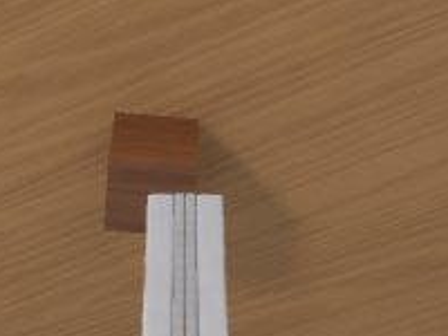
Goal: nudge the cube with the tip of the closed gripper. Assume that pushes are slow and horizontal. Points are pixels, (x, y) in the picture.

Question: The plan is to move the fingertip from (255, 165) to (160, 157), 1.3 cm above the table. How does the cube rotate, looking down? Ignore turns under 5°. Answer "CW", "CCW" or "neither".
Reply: CCW
